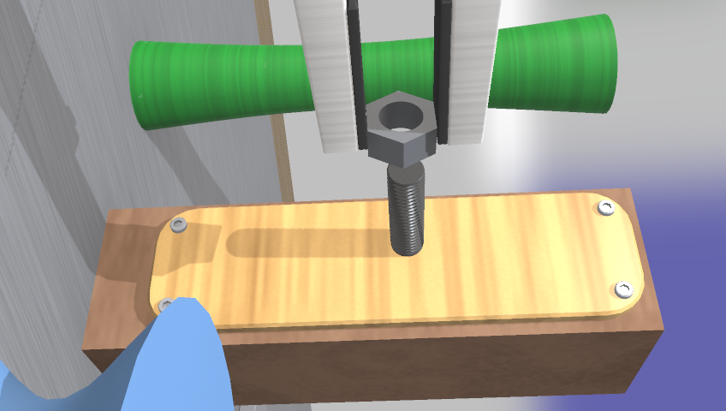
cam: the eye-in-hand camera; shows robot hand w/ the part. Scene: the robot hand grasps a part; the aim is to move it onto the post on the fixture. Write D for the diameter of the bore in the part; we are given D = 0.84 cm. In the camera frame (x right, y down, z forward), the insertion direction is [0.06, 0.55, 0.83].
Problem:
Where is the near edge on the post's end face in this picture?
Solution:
[406, 185]

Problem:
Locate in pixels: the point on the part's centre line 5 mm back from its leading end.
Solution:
[400, 123]

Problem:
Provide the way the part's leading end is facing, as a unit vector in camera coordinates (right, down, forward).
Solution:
[0.02, 0.67, 0.74]

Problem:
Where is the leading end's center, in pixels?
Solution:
[400, 142]

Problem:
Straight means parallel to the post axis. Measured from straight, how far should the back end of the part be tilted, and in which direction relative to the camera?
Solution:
9°, toward the camera

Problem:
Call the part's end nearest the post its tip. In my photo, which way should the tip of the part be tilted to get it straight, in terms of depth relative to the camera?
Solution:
Away from the camera

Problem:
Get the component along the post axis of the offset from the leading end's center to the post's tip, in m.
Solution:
0.0108 m

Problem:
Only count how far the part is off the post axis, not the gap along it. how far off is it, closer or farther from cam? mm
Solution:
closer, 1.3 mm

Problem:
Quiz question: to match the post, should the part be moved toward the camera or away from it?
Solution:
Away from it

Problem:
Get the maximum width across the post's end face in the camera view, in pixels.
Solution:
37 px

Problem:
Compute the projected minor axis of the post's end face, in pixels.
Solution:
30 px

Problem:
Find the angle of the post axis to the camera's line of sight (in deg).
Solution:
36°

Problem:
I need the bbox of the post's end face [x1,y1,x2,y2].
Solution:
[387, 154, 424, 185]

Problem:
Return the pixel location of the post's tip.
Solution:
[405, 169]

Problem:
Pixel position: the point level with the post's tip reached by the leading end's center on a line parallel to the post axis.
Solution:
[401, 175]

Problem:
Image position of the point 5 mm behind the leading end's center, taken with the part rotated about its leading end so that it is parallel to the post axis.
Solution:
[400, 126]
